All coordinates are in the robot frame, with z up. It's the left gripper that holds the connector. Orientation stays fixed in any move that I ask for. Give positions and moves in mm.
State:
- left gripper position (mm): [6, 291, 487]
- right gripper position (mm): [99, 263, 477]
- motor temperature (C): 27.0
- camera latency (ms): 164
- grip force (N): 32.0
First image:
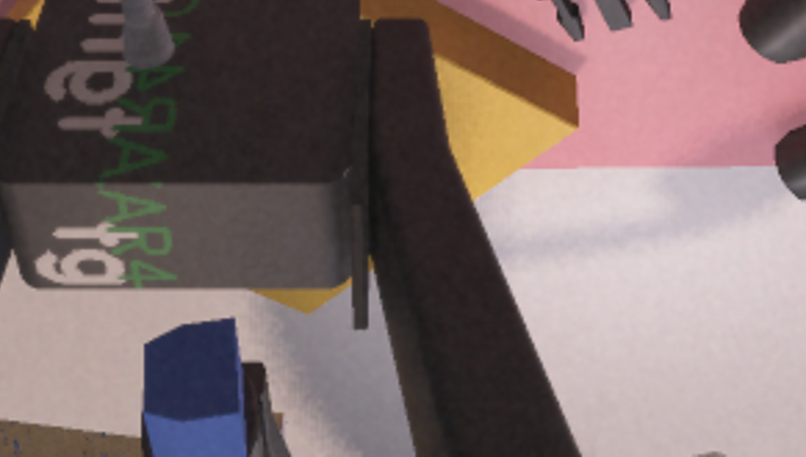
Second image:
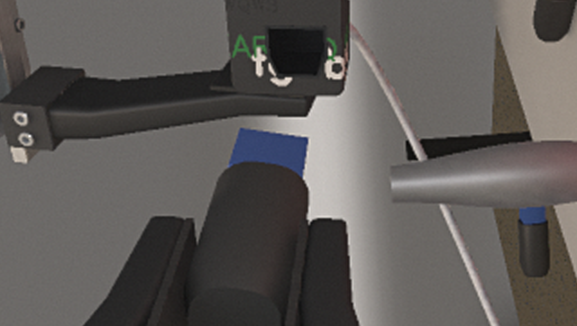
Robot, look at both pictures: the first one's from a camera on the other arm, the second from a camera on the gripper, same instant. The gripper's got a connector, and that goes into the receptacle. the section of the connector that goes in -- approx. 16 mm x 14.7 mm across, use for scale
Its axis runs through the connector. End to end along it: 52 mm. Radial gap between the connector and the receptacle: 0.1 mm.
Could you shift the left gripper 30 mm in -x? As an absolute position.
[-24, 291, 487]
